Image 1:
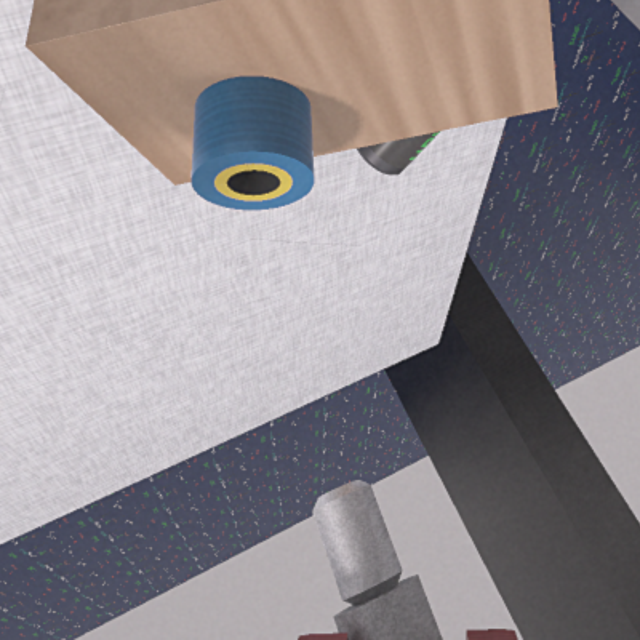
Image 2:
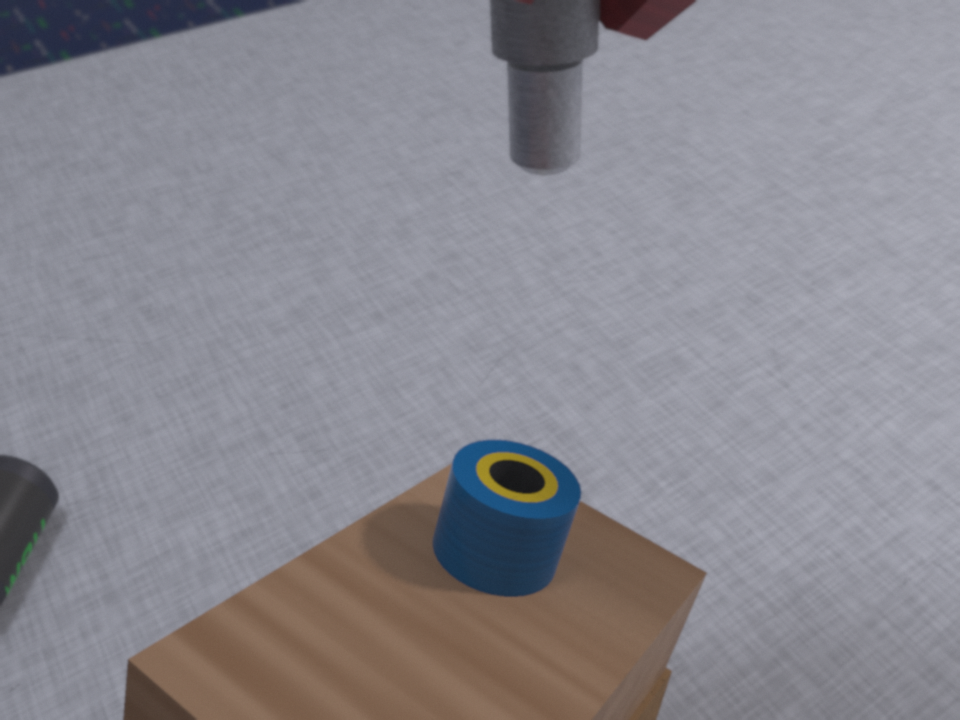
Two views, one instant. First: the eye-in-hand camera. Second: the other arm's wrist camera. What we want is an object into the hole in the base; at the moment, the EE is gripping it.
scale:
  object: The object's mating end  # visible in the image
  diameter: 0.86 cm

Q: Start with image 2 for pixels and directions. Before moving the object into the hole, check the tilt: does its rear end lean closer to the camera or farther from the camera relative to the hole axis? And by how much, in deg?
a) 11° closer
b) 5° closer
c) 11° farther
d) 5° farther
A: a
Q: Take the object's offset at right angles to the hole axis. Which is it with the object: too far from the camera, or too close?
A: Too close to the camera, 9 mm.
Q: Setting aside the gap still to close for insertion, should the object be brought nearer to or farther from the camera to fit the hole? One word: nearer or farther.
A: farther
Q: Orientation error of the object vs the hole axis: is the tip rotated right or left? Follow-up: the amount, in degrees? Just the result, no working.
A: right, 14°
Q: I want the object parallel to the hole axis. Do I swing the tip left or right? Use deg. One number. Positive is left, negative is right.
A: 14
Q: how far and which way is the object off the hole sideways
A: 8 mm left
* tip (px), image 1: [338, 489]
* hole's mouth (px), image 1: [253, 182]
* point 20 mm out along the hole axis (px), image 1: [253, 294]
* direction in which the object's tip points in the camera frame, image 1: [-0.40, -0.83, 0.39]
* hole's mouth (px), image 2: [517, 476]
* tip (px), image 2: [545, 165]
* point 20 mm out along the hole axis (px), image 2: [550, 363]
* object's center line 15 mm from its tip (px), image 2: [544, 39]
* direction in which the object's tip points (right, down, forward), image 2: [0.05, 0.82, 0.57]
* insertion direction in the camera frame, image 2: [-0.23, 0.87, 0.44]
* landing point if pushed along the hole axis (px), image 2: [458, 492]
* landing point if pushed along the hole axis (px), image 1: [322, 179]
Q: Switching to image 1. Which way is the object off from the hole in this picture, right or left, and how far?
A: Right, 12 mm
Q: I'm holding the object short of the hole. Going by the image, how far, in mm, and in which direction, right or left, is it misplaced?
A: 12 mm, right
